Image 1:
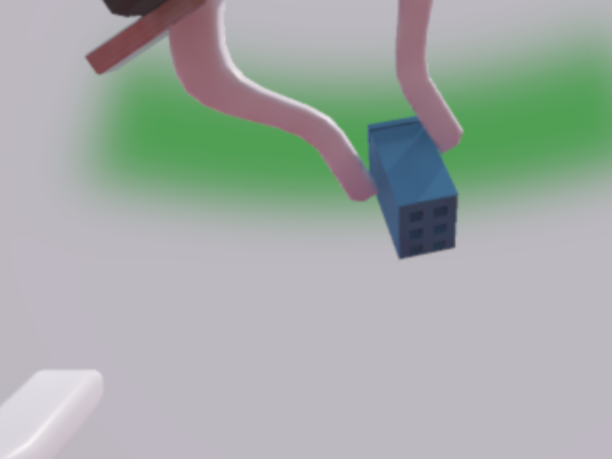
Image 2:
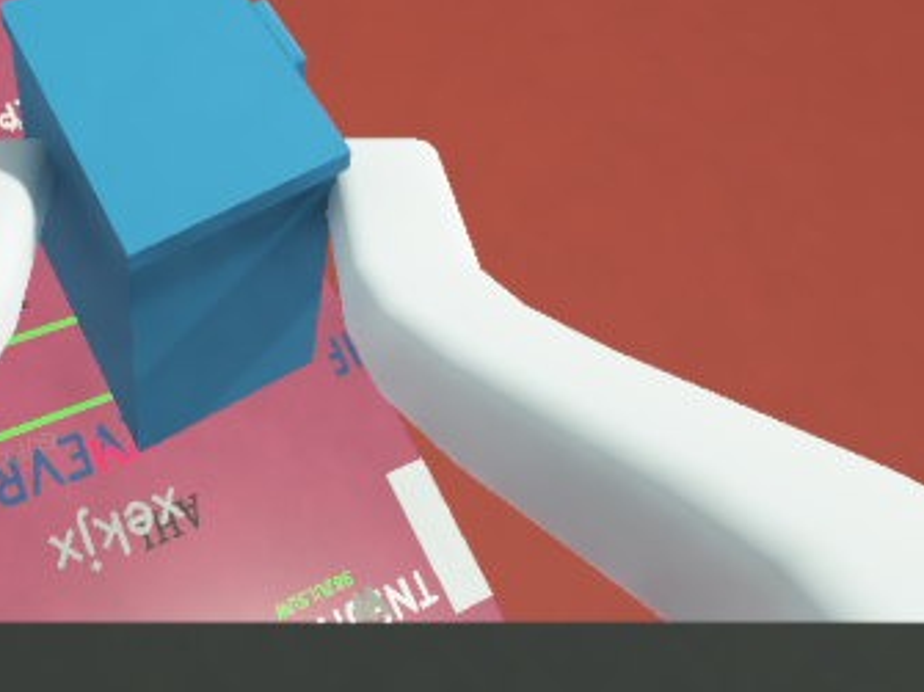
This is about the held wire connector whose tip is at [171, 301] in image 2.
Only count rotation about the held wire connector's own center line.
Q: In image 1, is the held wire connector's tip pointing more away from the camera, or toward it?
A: Toward

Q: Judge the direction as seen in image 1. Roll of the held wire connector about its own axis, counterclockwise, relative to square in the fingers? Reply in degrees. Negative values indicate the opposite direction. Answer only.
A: -27.9

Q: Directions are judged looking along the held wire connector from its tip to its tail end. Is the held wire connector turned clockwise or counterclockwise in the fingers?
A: Clockwise

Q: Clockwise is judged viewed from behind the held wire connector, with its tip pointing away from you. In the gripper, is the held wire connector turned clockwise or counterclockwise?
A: Counterclockwise
